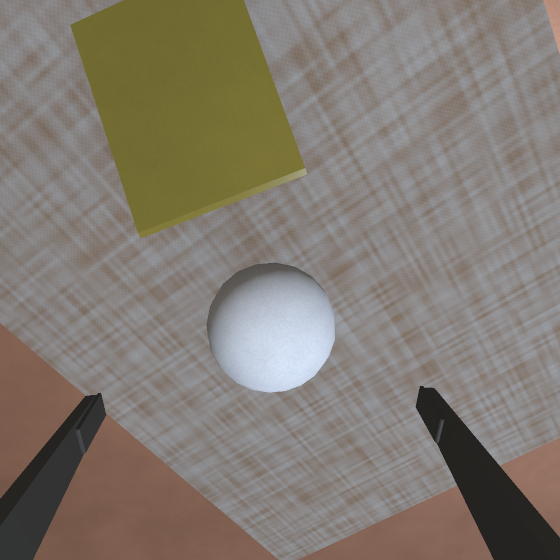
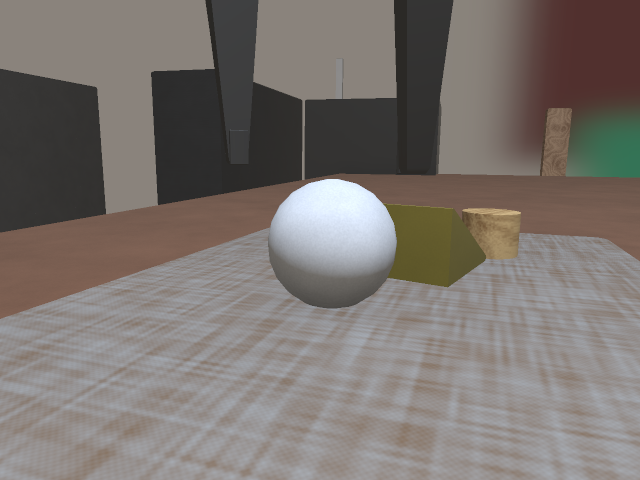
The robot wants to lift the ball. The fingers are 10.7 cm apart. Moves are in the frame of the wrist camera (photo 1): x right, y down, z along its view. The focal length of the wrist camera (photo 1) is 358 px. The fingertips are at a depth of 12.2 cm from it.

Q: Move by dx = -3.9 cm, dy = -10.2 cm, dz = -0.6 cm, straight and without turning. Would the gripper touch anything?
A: No

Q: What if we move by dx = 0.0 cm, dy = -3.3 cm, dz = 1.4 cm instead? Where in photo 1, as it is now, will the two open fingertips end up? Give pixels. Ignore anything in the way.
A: (123, 301) and (403, 298)

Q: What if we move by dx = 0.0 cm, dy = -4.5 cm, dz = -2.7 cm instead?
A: (52, 266) and (455, 263)
